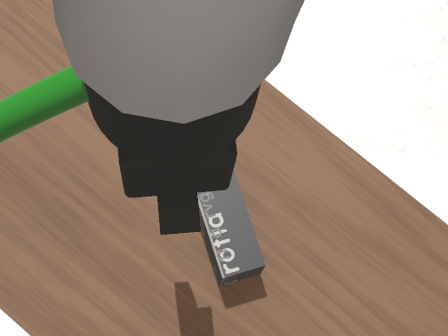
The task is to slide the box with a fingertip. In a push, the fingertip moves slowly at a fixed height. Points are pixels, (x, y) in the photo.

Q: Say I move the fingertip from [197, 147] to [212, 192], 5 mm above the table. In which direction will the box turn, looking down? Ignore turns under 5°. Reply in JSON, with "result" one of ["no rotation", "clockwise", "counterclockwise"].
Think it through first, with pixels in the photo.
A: In the photo, it goes mostly down.
The center of mass is at [226, 229]. Projected to the push's height, it's at [225, 233].
The push's line passes through the center of mass.
Pushing down, through the center of mass, slides it with almost no turn.
Answer: {"result": "no rotation"}
